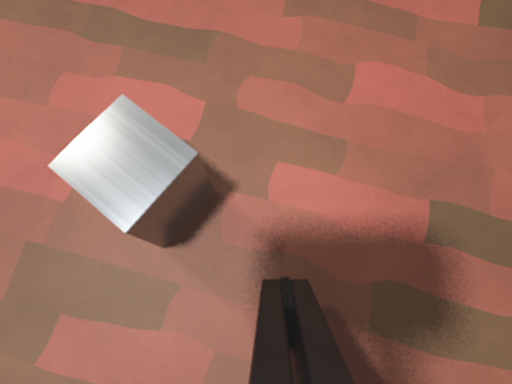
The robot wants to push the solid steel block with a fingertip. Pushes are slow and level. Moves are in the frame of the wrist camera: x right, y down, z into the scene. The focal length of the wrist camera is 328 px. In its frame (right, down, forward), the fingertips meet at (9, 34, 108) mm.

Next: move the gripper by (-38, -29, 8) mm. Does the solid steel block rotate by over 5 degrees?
No.
